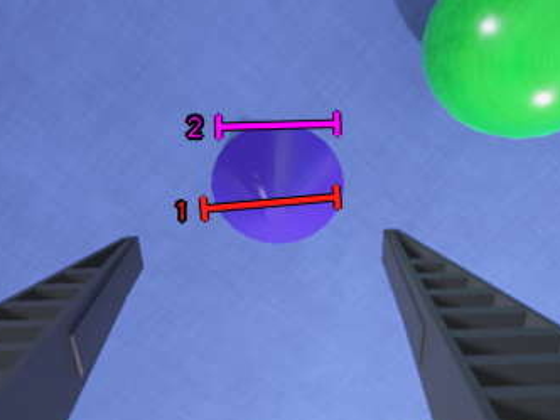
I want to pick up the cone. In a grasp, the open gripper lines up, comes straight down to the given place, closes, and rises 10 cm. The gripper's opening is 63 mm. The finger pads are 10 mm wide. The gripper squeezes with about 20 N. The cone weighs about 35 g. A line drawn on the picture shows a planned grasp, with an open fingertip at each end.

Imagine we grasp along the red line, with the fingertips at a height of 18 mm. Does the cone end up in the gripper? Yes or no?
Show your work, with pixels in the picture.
Open fingertips: [204, 208] and [337, 197]
Way in: clear.
The fingers overlap it by 10 mm from their tips.
They meet a corner or a slope.
That's too steep for friction to hold.
Answer: No
